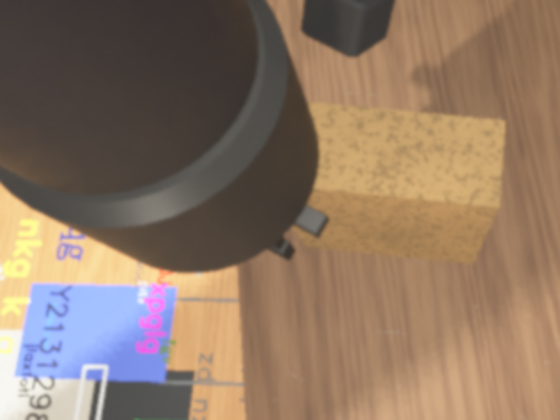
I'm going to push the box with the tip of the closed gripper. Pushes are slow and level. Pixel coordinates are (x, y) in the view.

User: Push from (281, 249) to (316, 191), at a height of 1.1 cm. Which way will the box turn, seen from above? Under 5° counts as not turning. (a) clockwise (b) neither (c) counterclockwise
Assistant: a
